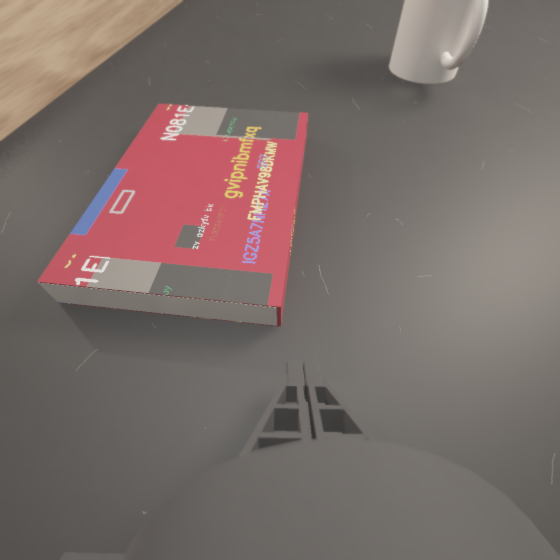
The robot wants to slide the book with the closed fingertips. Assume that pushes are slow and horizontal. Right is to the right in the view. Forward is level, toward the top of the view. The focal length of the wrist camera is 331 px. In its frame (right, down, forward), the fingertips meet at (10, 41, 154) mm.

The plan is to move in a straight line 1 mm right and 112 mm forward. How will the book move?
It slides along with almost no turn.
